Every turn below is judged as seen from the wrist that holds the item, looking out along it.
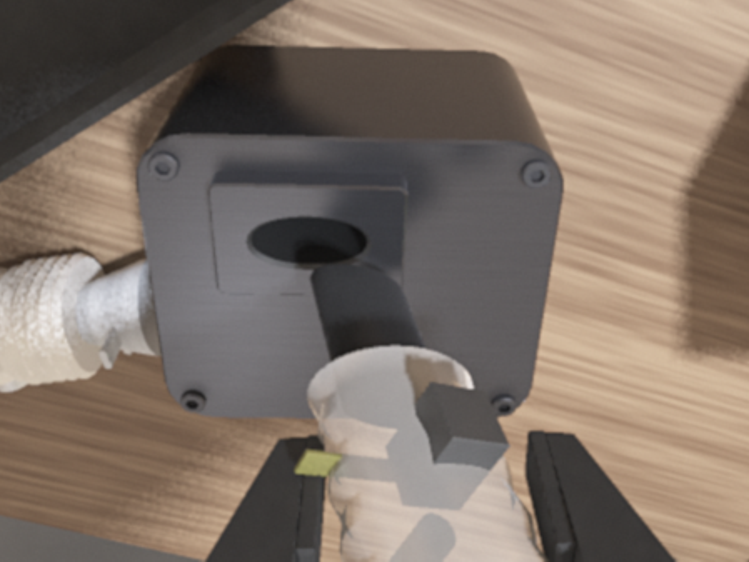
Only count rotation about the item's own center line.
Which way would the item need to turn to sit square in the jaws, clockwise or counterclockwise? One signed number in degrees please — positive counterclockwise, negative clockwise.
29
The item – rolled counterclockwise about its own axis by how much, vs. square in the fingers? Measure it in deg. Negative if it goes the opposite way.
-29
